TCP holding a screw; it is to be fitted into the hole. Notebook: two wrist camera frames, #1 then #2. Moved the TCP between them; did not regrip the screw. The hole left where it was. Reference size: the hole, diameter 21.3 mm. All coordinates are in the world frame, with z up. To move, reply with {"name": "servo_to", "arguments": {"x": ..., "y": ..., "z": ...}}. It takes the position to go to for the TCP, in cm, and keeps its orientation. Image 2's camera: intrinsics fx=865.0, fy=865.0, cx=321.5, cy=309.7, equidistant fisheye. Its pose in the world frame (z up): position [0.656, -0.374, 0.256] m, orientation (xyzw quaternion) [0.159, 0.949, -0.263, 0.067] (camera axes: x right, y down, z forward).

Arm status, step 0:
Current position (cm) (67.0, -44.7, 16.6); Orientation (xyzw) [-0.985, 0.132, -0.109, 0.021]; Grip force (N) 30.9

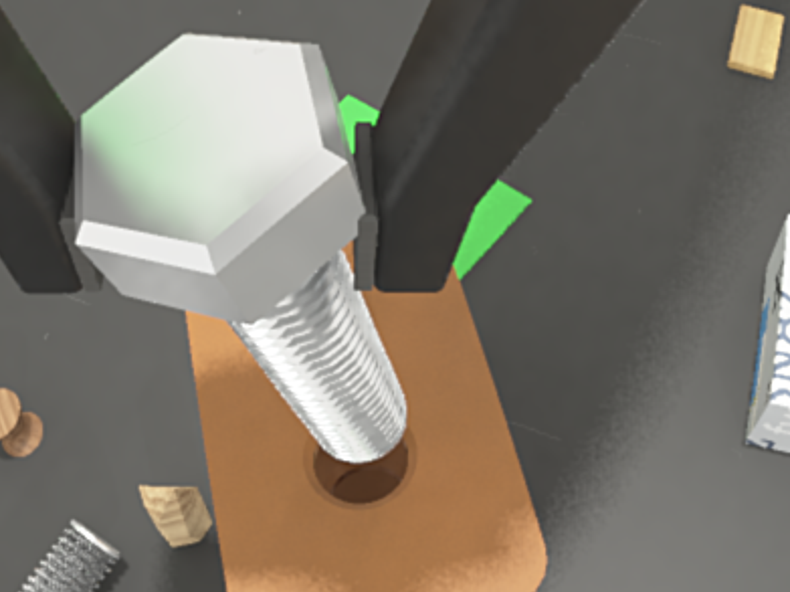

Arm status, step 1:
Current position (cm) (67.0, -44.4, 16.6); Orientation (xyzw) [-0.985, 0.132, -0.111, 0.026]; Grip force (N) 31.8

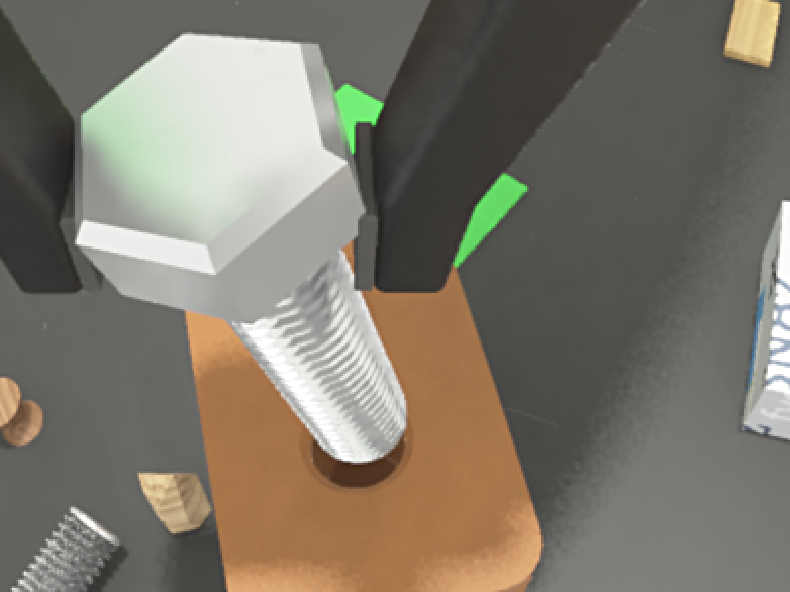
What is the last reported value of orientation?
[-0.985, 0.132, -0.111, 0.026]

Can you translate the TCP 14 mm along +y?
{"name": "servo_to", "arguments": {"x": 67.0, "y": -43.0, "z": 16.6}}

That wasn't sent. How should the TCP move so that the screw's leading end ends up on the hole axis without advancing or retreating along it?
{"name": "servo_to", "arguments": {"x": 67.2, "y": -44.5, "z": 16.6}}
